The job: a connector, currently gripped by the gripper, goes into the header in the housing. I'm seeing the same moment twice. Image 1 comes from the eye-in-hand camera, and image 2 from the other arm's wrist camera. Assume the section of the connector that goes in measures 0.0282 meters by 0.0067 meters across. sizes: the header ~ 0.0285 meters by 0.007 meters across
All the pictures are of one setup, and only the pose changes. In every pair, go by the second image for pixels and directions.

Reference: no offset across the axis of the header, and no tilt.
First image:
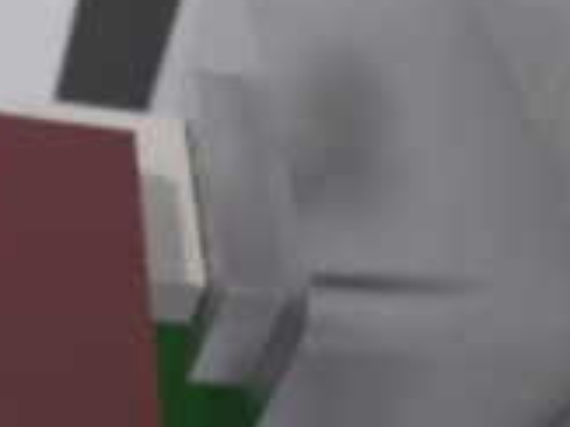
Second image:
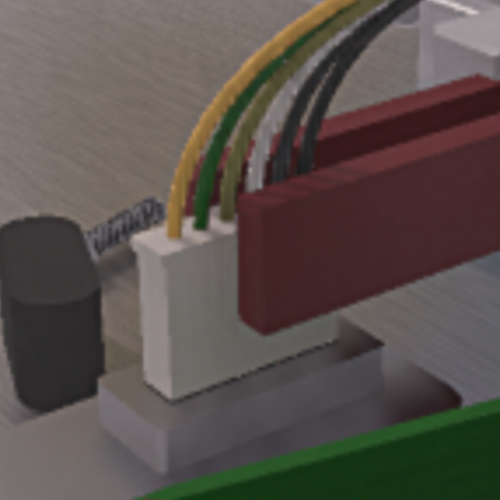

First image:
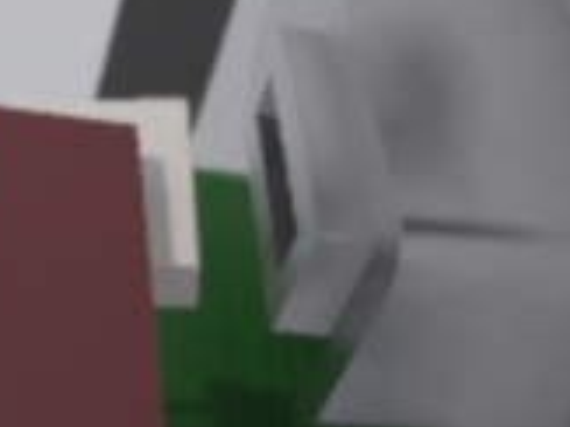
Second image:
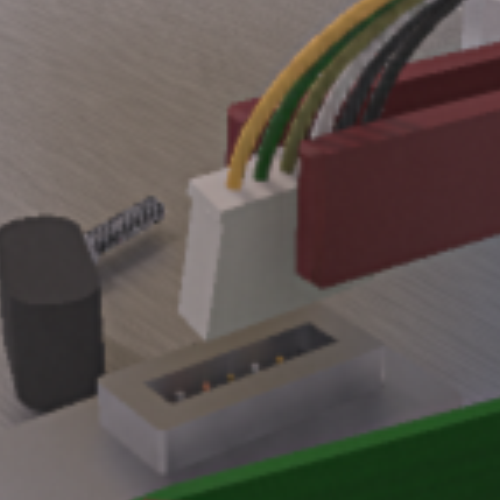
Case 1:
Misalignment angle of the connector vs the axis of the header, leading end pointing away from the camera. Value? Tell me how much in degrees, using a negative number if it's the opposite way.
12

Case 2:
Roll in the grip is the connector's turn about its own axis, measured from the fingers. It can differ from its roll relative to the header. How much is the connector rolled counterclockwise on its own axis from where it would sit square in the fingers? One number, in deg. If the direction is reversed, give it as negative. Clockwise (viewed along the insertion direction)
0

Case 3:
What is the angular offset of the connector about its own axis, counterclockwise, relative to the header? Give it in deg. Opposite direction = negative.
0

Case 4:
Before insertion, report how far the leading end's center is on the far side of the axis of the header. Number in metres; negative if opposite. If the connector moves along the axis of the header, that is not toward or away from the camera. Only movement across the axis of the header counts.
0.0003

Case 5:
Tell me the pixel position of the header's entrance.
(242, 361)

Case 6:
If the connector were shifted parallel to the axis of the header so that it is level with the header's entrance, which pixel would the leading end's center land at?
(277, 360)
